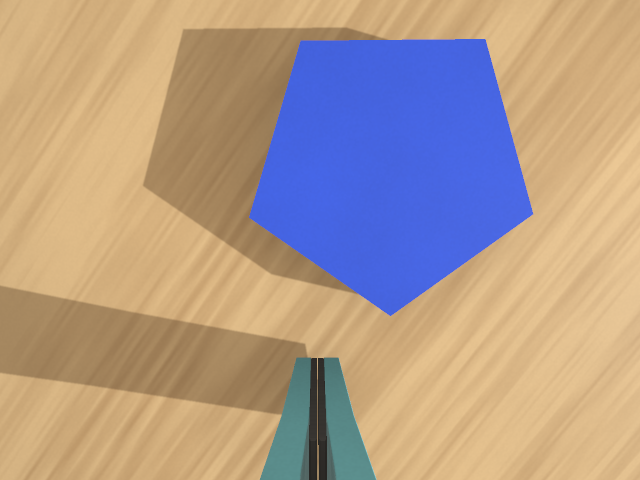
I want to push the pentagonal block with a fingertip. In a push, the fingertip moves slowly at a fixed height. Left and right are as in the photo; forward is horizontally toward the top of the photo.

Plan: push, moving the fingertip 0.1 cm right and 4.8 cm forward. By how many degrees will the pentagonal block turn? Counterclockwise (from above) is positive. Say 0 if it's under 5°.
-16

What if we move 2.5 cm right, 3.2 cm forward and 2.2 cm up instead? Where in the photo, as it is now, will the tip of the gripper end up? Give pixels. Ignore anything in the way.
(430, 302)

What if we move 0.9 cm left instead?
(287, 391)

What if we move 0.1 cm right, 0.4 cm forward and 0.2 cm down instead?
(321, 374)
